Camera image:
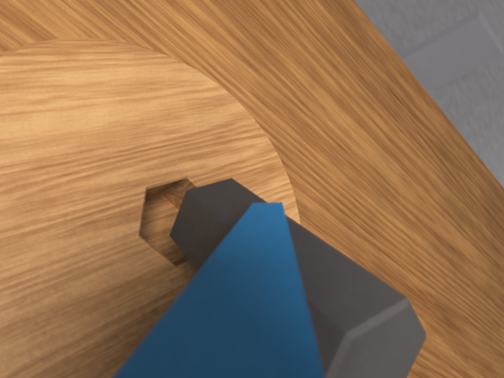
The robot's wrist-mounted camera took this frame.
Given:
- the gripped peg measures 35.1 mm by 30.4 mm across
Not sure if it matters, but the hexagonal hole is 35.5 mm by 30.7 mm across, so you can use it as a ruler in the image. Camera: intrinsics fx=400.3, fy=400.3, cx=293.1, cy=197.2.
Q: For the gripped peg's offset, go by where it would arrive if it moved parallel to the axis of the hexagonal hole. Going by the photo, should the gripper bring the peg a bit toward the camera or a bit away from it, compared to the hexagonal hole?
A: A bit toward the camera, 6 mm.

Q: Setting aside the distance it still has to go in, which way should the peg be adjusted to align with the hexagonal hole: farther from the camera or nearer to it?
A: Nearer

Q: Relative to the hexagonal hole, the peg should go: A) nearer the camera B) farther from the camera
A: A

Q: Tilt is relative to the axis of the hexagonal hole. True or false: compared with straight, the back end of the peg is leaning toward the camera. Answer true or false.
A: true

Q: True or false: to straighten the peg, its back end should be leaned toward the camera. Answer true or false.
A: false

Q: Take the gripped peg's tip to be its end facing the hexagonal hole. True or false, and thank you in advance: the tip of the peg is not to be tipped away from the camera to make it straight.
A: True

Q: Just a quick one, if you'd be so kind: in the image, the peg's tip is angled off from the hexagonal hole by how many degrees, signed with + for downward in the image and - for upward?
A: -30°

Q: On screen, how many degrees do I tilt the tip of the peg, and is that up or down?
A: 30°, down

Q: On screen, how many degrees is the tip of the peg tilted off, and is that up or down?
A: 30°, up

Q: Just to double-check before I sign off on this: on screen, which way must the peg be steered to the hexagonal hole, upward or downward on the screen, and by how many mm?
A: Upward, 4 mm

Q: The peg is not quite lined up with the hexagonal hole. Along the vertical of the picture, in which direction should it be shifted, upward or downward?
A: Upward
